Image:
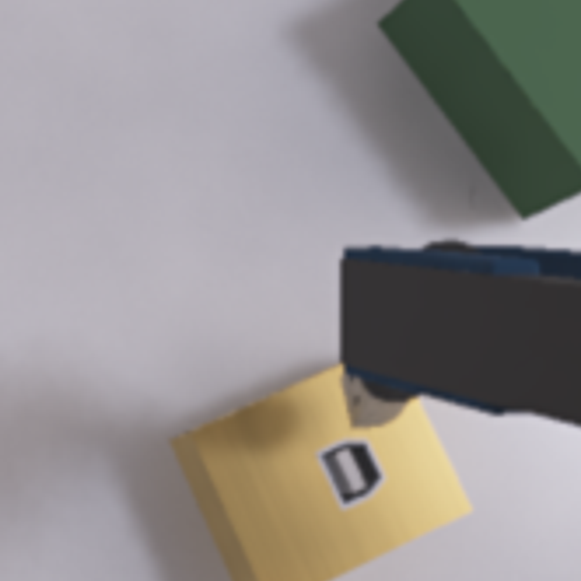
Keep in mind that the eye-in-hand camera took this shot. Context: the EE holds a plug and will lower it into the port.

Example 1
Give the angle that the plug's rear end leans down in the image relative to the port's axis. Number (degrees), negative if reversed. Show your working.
Leading end at [369, 402]
10 mm back along its center line: [386, 375]
If it were straight, that would be at [397, 394]
The difference has a component of 20.8 px up in the image
At about 7.22 px/mm, that's 20.8 / 7.22 = 2.9 mm
Its rear end leans asin(2.9 / 10) = 17° that way, so its leading end points down in the image
=> -17
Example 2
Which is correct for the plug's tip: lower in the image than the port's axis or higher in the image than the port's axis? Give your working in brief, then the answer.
Leading end at [369, 402], port at [352, 470]
Gap along the axis ≈ 12.7 mm
Pushed straight in, it lands at [337, 411]
Its miss has a component of 60.5 px up in the image
Scale that way ≈ 6.58 px/mm
Offset = 60.5 / 6.58 = 9.2 mm
=> Higher
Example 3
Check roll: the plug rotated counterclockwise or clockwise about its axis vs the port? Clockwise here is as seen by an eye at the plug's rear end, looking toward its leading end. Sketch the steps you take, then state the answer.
Across its leading end, its midline runs from [345, 404] to [393, 401]
Matched to the port, that would run from [348, 412] to [389, 393]
So it's rolled about 21° clockwise
=> Clockwise
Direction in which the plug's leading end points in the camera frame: [-0.03, 0.52, 0.85]
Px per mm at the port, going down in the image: 6.7
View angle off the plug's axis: 27 degrees
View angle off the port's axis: 23 degrees
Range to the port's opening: 22.2 cm
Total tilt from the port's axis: 17 degrees
